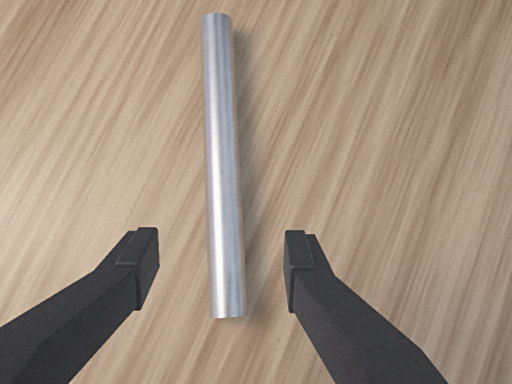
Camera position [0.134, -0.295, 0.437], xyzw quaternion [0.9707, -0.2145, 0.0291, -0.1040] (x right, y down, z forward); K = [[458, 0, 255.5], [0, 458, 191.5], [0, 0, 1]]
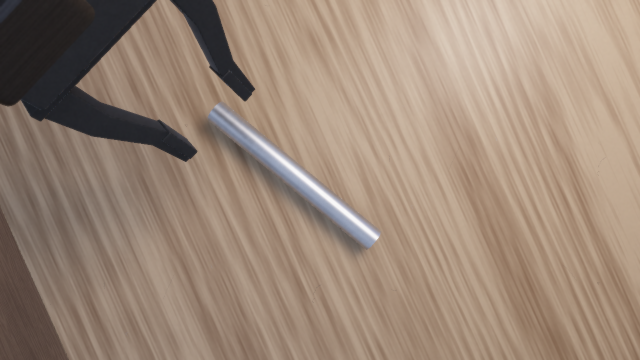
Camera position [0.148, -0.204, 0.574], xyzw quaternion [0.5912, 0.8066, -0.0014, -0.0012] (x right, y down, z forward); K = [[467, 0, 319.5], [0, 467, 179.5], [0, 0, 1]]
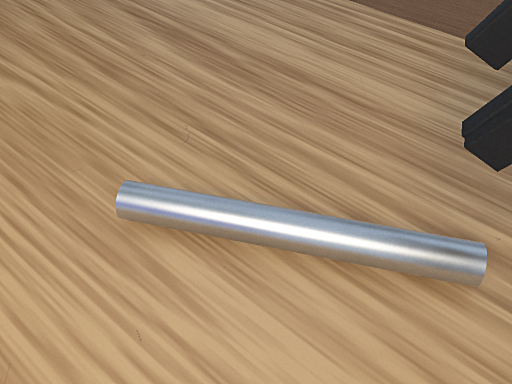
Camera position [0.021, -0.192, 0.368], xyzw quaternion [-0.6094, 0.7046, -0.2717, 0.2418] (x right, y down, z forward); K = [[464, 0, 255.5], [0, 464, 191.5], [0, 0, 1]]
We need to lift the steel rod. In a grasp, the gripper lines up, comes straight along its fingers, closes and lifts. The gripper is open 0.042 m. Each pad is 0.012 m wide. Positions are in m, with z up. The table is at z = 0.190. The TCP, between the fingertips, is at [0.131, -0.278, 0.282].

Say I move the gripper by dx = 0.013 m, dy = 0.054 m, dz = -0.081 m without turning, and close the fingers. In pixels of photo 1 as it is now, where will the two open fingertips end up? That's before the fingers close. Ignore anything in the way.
[171, 160] and [250, 162]

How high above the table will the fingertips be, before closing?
0.011 m

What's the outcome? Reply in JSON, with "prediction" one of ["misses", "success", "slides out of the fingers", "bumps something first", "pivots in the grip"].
{"prediction": "success"}

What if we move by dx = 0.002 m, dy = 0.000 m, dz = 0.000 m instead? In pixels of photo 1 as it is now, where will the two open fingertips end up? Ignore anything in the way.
[164, 245] and [288, 248]

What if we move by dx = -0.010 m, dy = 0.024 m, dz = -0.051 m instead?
[141, 219] and [233, 221]

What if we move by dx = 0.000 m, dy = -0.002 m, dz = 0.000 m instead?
[161, 252] and [286, 255]

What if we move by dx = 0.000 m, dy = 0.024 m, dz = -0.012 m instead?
[140, 192] and [253, 194]

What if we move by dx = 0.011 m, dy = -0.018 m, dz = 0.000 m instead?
[212, 284] and [338, 286]
